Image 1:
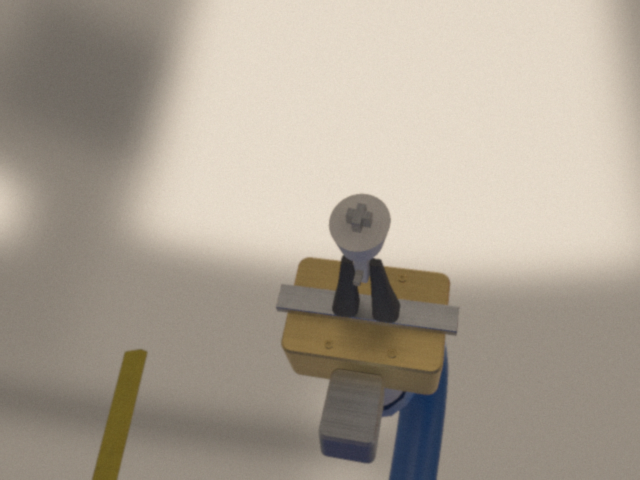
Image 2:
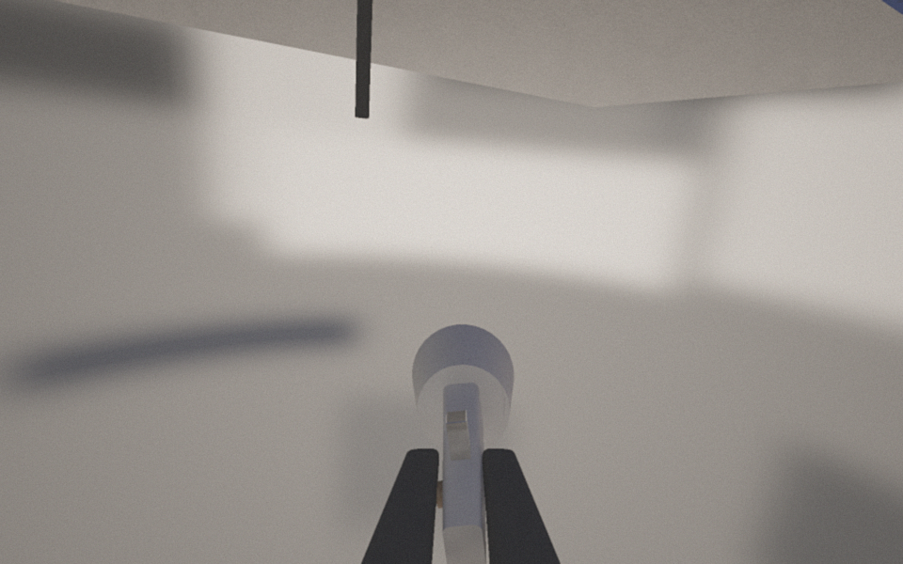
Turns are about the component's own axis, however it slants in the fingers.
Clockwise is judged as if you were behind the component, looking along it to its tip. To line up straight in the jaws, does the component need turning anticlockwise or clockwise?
clockwise

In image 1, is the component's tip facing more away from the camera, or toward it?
toward
